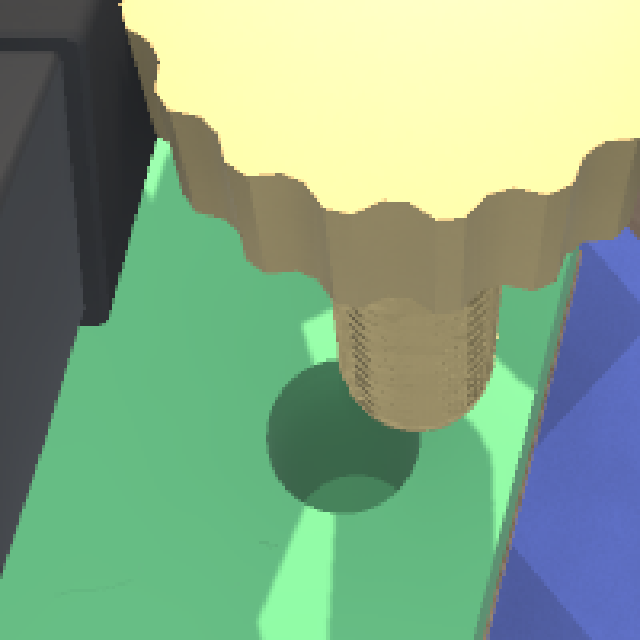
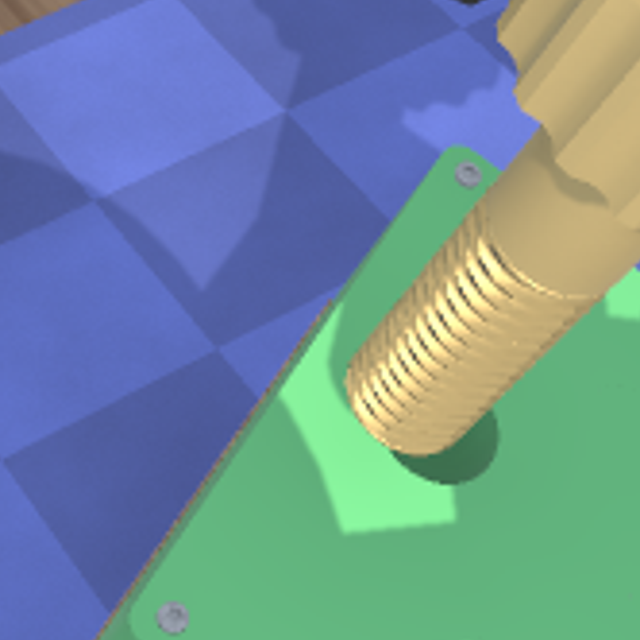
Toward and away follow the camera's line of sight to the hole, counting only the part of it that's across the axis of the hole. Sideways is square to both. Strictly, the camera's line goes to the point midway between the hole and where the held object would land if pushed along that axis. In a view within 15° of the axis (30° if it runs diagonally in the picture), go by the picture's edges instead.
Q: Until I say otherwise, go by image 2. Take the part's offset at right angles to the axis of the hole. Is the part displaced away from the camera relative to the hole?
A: No

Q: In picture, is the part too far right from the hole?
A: No

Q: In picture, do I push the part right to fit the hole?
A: Yes

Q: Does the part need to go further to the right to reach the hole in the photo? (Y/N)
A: Y
